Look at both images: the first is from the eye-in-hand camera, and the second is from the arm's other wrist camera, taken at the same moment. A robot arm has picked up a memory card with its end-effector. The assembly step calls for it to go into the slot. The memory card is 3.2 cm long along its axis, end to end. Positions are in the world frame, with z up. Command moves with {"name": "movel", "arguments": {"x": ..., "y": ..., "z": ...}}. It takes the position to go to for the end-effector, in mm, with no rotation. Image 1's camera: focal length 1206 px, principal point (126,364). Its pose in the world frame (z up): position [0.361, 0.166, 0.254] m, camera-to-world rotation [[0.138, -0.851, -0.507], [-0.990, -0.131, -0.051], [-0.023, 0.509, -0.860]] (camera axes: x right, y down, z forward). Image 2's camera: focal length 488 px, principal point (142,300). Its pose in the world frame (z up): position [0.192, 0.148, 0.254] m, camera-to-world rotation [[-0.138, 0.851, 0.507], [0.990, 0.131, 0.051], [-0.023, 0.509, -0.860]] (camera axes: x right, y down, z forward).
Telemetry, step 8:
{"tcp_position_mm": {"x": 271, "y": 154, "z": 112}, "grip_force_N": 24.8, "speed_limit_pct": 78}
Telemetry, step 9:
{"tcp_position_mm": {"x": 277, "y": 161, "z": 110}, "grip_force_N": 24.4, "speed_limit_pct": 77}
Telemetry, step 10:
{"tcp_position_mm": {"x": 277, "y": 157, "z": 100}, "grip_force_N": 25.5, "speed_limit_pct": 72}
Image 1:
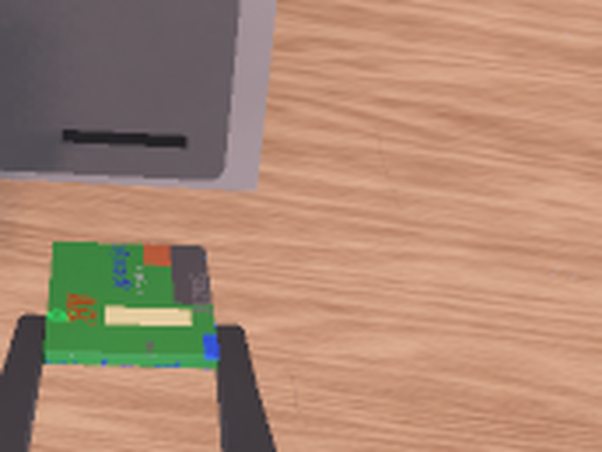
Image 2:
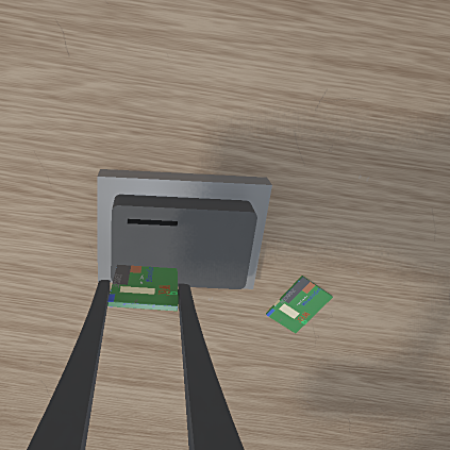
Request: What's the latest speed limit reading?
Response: 72%
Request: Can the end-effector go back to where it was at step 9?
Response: {"name": "movel", "arguments": {"x": 277, "y": 161, "z": 110}}
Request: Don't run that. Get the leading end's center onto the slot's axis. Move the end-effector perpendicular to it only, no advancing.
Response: {"name": "movel", "arguments": {"x": 277, "y": 159, "z": 100}}
